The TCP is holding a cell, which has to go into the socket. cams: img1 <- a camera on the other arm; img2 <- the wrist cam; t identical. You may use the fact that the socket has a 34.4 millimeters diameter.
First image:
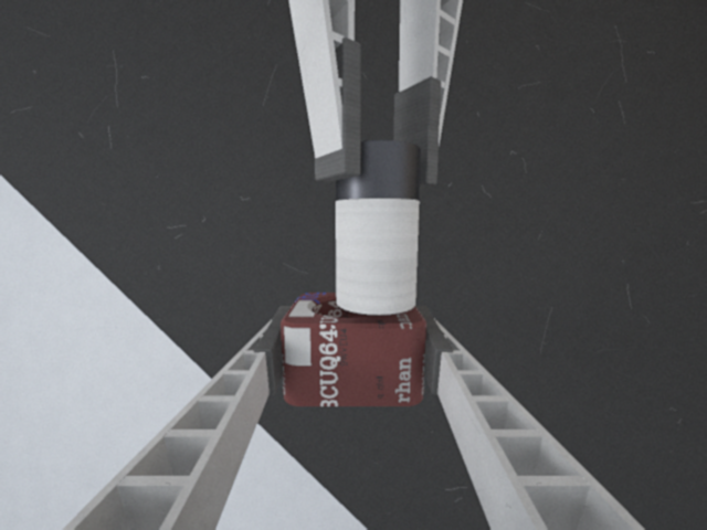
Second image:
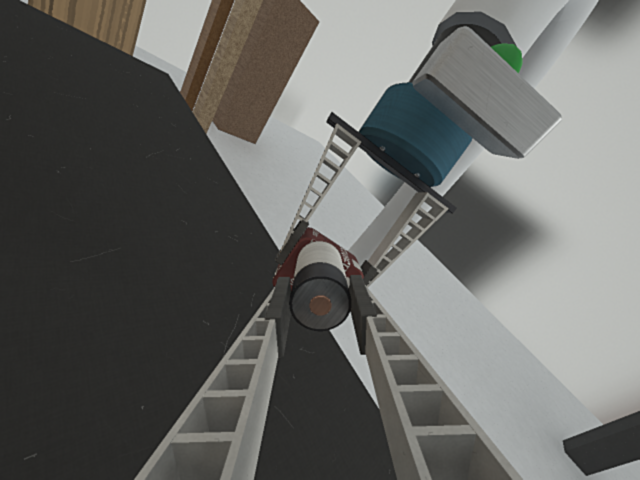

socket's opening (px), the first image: (347, 304)
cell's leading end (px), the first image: (375, 302)
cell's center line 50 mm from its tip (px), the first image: (377, 180)
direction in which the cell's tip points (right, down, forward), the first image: [0.00, 0.99, 0.15]
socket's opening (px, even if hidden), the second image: (320, 283)
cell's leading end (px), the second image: (319, 262)
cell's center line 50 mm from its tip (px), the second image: (320, 294)
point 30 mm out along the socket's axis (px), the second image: (320, 303)
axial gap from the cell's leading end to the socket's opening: 6.0 mm
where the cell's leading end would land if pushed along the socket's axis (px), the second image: (319, 259)
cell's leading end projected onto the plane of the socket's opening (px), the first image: (375, 315)

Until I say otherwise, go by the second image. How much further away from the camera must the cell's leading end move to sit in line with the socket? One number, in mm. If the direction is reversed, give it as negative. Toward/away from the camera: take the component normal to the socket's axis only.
20.8

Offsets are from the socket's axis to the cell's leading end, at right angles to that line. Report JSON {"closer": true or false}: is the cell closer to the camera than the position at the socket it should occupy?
{"closer": true}
